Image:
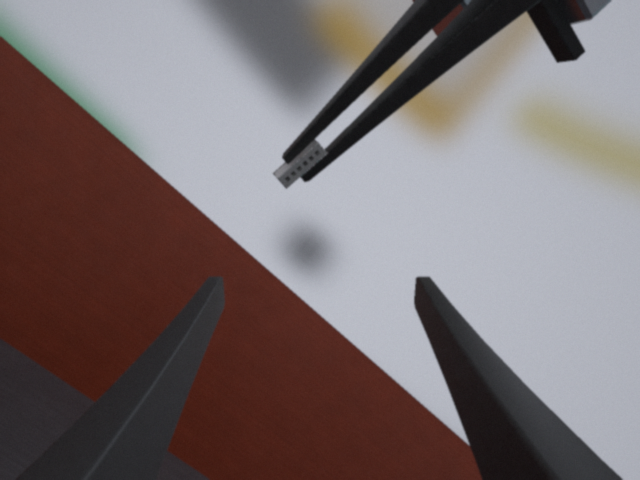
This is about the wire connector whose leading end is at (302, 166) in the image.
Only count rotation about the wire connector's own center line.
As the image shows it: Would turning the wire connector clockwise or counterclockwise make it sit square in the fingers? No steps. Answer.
counterclockwise
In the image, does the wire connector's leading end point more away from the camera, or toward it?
toward
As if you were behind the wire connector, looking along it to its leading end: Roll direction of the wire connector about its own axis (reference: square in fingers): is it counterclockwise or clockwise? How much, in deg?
counterclockwise, 2.6°
